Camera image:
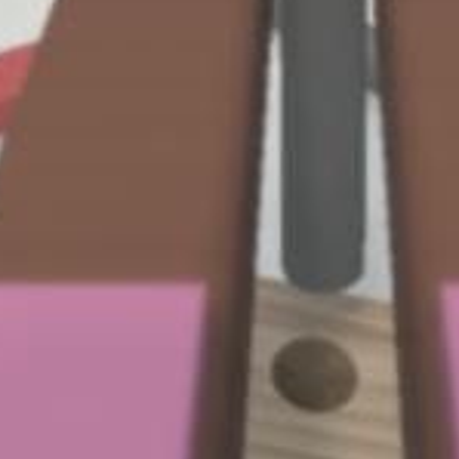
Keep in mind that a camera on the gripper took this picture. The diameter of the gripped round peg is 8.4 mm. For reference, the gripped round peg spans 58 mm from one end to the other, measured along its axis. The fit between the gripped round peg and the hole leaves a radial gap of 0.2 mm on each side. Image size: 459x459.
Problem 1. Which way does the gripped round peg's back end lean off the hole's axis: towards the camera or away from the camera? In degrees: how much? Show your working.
If it were straight, the gripped round peg would be seen about 46° from end-on
It's seen about 52° from end-on
Its back end leans 52 - 46 = 6° away from the camera, so its bottom points towards the camera
Answer: 6° away
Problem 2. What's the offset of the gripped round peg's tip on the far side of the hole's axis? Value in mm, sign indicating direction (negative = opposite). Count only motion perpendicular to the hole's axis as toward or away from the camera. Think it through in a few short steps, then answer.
Bottom at [323, 264], hole at [314, 373]
Gap along the axis ≈ 9.9 mm
Pushed straight in, it lands at [311, 341]
Its miss has a component of 31.0 px away from the camera
Scale that way ≈ 8.33 px/mm
Offset = 31.0 / 8.33 = 3.7 mm
Answer: 3.7
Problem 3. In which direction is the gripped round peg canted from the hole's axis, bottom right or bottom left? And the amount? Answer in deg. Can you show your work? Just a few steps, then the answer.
Bottom at [323, 264]
20 mm back along its center line: [323, 82]
If it were straight, that would be at [348, 96]
The difference has a component of 27.3 px left
At about 10.55 px/mm, that's 27.3 / 10.55 = 2.6 mm
Its back end leans asin(2.6 / 20) = 7° that way, so its bottom points right
Answer: 7° right
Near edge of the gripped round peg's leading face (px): [318, 294]
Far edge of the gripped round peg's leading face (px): [328, 236]
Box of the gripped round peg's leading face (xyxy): [281, 236, 365, 294]
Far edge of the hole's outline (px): [319, 338]
